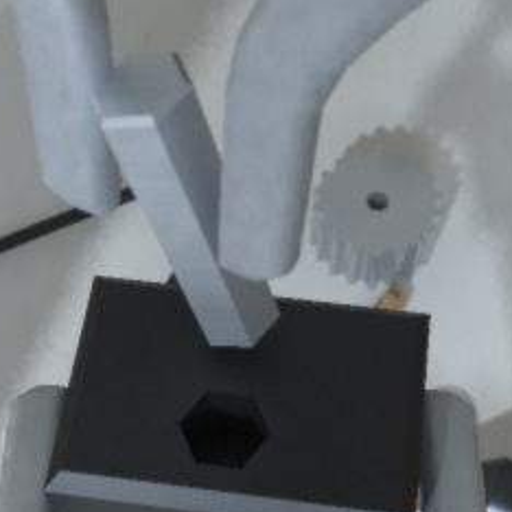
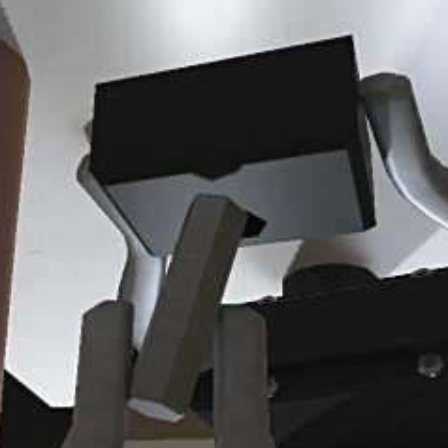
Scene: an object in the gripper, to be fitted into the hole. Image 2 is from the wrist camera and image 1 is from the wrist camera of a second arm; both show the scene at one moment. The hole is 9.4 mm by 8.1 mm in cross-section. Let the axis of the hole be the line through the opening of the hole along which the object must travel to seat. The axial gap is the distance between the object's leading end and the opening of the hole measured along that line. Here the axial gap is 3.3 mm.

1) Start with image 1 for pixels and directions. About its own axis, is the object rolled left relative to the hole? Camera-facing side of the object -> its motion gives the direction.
Yes

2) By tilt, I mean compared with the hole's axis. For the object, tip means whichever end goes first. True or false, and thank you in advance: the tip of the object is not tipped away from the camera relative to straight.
True

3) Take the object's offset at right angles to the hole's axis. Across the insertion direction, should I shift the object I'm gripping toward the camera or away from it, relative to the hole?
I should shift it toward the camera.

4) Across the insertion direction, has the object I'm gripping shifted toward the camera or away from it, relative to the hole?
It has shifted away from the camera.

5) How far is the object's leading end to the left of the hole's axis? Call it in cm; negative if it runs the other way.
-0.2

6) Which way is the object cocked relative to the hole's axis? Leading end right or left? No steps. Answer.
Right

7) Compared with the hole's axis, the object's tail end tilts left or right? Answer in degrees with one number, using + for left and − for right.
+14
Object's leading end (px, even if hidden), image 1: (240, 317)
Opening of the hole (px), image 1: (224, 428)
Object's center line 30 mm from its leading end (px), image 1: (139, 88)
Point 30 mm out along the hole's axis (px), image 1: (213, 259)
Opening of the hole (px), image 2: (237, 225)
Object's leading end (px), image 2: (219, 208)
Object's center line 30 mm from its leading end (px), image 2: (154, 407)
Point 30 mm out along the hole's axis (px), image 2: (237, 415)
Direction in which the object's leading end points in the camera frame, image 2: [0.29, -0.90, 0.33]
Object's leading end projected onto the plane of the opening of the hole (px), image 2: (219, 187)
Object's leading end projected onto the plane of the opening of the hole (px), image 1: (240, 334)

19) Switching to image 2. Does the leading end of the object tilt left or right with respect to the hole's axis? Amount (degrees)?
Right, 15 degrees
